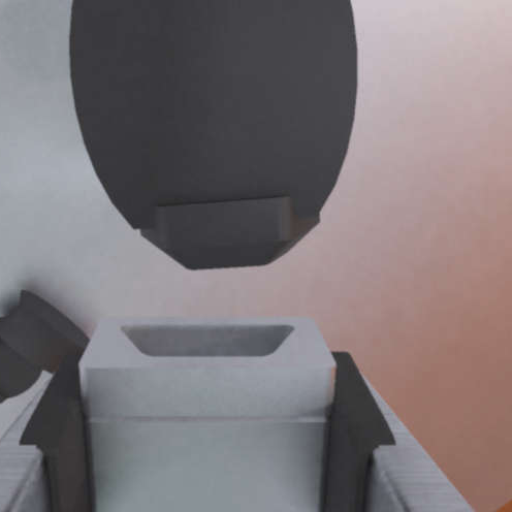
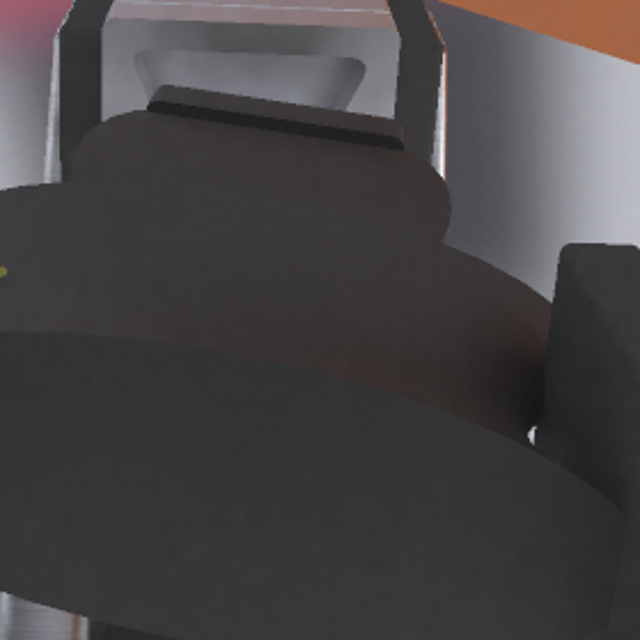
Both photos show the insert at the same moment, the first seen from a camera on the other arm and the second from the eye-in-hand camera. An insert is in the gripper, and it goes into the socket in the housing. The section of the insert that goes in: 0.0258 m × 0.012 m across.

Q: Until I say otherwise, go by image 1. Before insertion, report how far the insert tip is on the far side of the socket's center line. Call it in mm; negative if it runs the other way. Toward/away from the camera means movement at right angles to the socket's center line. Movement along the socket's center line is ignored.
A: -0.1
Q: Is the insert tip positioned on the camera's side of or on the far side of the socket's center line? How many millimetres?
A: Camera's side, 0.1 mm
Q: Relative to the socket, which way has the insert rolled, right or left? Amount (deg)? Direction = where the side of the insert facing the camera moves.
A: Left, 5°
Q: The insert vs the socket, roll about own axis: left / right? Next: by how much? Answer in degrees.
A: Left, 5°
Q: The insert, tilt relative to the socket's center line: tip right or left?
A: Right
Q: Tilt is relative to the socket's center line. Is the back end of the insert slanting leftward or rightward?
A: It slants leftward.
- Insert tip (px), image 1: (229,261)
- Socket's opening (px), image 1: (207,339)
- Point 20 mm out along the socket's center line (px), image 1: (207,199)
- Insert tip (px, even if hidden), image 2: (274,143)
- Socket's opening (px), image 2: (247,106)
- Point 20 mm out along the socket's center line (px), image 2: (245,169)
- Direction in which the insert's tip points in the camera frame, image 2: [0.15, -0.34, 0.93]
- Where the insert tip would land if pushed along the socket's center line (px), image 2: (273,108)
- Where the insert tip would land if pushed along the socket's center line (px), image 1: (228,340)
